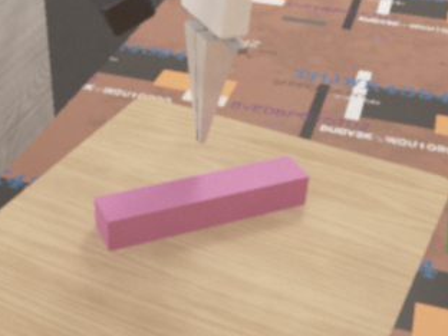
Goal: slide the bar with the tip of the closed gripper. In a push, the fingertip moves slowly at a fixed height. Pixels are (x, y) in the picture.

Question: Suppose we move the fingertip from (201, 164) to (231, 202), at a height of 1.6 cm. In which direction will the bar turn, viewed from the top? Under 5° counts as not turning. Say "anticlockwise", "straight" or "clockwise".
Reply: clockwise
